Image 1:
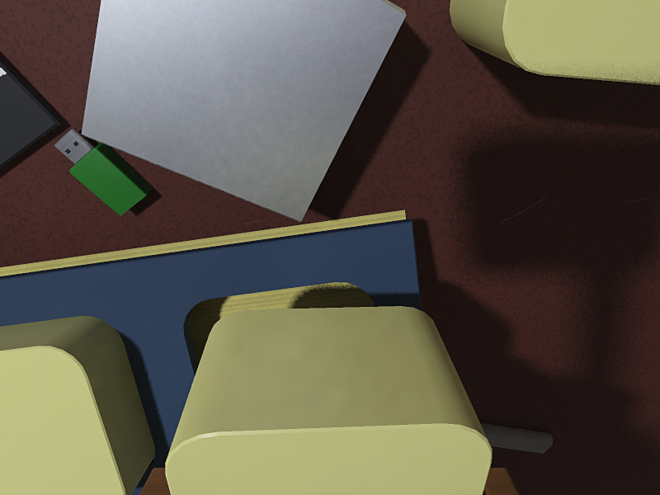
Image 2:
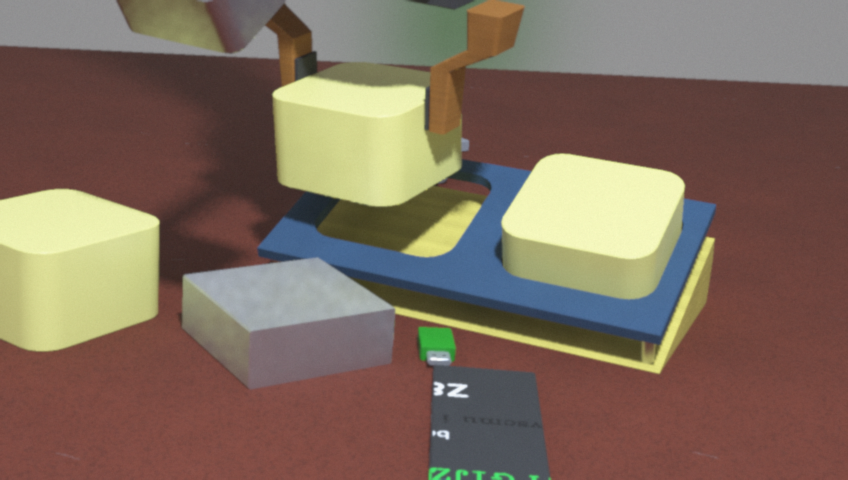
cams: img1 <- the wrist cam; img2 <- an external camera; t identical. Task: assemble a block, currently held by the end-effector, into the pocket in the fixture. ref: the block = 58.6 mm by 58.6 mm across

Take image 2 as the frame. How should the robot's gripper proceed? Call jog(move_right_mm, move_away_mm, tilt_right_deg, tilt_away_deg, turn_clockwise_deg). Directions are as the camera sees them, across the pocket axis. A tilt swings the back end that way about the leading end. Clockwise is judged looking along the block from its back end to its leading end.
jog(12.2, -3.1, -3, -12, -9)
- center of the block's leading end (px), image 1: (324, 394)
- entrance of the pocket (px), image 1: (289, 378)
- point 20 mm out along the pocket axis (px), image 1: (280, 420)
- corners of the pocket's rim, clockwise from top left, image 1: (175, 303), (371, 277), (394, 448), (218, 466)
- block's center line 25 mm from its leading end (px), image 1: (328, 481)
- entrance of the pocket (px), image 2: (404, 204)
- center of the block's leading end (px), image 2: (370, 172)
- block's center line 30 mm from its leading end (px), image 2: (368, 100)
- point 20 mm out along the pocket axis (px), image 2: (400, 163)
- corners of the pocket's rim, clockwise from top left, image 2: (368, 154), (499, 178), (444, 261), (304, 232)
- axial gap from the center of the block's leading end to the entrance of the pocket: 14.8 mm
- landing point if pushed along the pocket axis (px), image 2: (373, 203)
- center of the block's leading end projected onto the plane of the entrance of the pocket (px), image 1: (326, 366)
